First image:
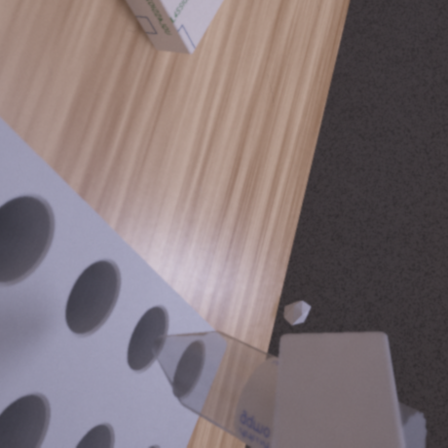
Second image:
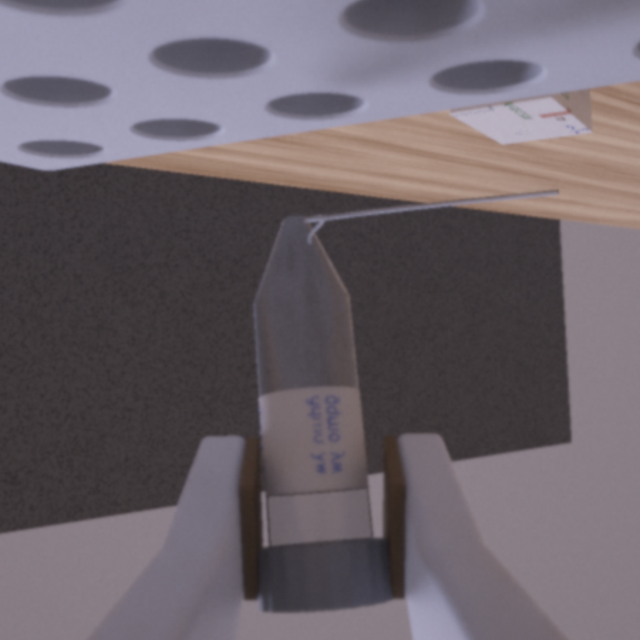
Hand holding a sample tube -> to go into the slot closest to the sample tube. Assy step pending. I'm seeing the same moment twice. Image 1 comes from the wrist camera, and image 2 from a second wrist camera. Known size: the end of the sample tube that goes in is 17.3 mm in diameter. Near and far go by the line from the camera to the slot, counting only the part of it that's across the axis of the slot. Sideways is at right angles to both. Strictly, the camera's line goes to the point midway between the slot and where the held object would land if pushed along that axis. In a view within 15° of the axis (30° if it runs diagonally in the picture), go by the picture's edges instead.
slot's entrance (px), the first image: (94, 297)
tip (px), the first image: (159, 344)
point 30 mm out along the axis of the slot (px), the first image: (192, 327)
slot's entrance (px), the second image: (316, 107)
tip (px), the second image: (294, 219)
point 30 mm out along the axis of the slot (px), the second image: (319, 262)
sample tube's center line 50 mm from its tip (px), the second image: (317, 502)
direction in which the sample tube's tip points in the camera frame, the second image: [-0.08, -0.94, 0.32]
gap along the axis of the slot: 22.3 mm
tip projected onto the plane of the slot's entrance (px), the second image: (293, 102)
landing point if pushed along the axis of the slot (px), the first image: (87, 320)
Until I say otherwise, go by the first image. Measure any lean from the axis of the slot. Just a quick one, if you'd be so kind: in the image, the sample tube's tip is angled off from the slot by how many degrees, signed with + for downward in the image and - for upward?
-7°
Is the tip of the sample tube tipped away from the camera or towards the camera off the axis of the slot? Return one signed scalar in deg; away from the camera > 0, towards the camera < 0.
+10
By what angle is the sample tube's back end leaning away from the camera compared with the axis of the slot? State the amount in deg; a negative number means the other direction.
-10
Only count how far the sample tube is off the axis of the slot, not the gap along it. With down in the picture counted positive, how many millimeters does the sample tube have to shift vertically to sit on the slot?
-5.8 mm
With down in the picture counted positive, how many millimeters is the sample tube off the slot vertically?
5.8 mm
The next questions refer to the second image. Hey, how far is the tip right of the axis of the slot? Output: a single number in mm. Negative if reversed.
-4.4
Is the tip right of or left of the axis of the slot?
left
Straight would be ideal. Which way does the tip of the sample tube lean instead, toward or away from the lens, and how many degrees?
Away from the lens, 12°
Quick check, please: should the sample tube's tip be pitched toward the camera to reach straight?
Yes
